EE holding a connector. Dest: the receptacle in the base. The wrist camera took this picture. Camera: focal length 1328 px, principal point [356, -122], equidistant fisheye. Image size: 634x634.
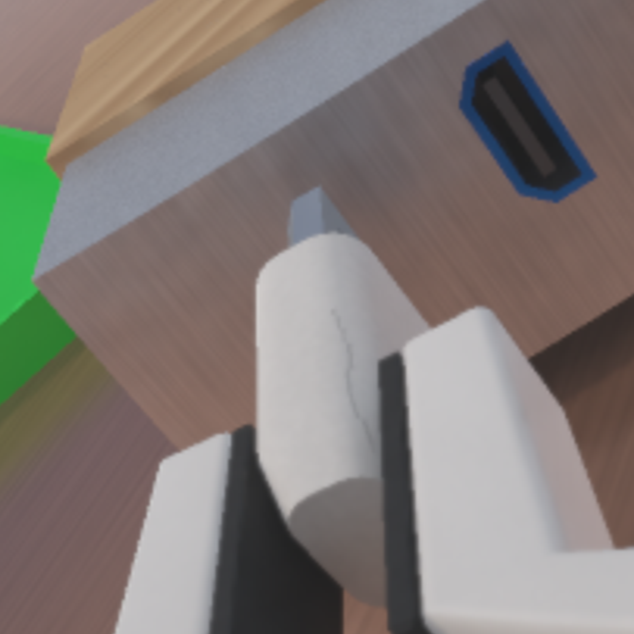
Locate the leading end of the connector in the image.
[340, 255]

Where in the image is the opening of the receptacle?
[521, 130]

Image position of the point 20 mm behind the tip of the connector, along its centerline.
[357, 399]

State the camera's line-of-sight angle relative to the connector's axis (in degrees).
33

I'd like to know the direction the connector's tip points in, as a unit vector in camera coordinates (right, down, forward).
[-0.07, -0.28, 0.96]

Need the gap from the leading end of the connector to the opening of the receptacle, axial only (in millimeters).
7.4

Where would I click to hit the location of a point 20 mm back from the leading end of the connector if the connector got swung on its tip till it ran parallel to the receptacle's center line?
[359, 382]

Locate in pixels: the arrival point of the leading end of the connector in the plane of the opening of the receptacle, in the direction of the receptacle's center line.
[335, 217]

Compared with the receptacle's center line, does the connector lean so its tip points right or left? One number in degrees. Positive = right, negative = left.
2

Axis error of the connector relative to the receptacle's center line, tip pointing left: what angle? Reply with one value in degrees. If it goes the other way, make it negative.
-2

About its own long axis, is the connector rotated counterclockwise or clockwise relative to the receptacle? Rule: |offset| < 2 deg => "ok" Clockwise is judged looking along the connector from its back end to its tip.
ok

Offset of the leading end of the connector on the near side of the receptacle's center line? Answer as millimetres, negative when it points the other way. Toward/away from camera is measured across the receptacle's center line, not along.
-2.8

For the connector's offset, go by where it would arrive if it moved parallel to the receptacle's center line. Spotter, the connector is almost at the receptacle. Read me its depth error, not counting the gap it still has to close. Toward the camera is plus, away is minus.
-2.8 mm

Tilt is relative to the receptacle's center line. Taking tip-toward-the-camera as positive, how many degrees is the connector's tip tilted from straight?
4 degrees

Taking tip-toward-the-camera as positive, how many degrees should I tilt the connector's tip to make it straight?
-4 degrees
